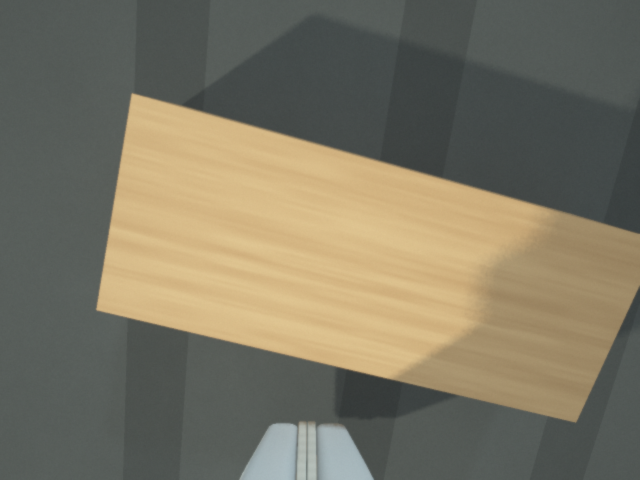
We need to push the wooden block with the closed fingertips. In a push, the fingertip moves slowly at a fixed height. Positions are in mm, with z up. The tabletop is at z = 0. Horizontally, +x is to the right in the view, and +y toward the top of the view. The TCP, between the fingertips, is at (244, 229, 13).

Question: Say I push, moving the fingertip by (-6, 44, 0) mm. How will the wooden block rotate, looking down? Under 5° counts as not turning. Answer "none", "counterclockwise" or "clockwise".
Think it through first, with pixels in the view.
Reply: The push goes from (306, 453) to (275, 259).
In the view, it goes mostly up.
The center of mass is at (367, 255).
The push's line passes left of the center of mass.
Pushing up, left of the center of mass, turns it clockwise.
Answer: clockwise

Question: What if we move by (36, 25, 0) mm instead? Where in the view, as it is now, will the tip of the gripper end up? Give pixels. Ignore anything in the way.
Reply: (479, 344)
